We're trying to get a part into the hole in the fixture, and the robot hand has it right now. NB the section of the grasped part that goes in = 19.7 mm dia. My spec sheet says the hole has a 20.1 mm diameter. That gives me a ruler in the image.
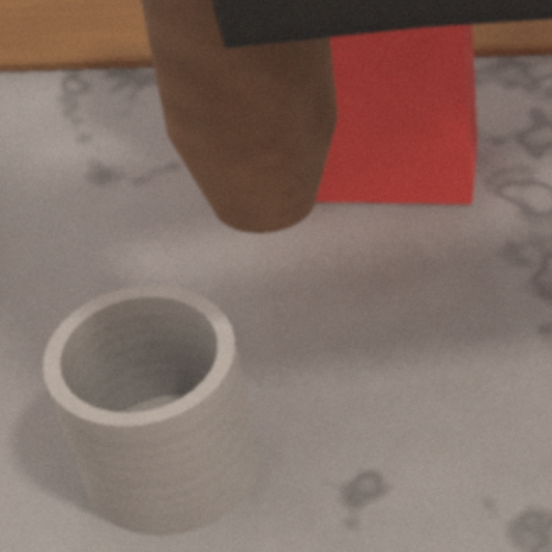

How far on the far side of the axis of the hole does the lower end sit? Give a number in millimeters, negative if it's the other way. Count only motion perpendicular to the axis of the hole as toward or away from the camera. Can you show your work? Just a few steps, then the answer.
Lower end at x=264, y=201, hole at x=139, y=353
Gap along the axis ≈ 20.1 mm
Pushed straight in, it lands at x=286, y=318
Its miss has a component of 3.0 px away from the camera
Scale that way ≈ 5.59 px/mm
Offset = 3.0 / 5.59 = 0.5 mm
So: +0.5

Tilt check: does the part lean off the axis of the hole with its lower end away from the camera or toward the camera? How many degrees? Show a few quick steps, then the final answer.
Lower end at x=264, y=201
10 mm back along its center line: x=254, y=131
If it were straight, that would be at x=252, y=136
The difference has a component of 4.5 px away from the camera
At about 5.65 px/mm, that's 4.5 / 5.65 = 0.8 mm
Its upper end leans asin(0.8 / 10) = 5° that way, so its lower end points toward the camera
So: 5° toward

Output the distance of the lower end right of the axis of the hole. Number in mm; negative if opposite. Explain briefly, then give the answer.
Lower end at x=264, y=201, hole at x=139, y=353
Gap along the axis ≈ 20.1 mm
Pushed straight in, it lands at x=286, y=318
Its miss has a component of 151.2 px right
Scale that way ≈ 7.87 px/mm
Offset = 151.2 / 7.87 = 19.2 mm
So: +19.2

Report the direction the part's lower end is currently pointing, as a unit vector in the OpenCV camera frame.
[0.00, 0.68, 0.73]

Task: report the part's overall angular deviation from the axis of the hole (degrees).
5

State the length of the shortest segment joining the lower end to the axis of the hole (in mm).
19.2
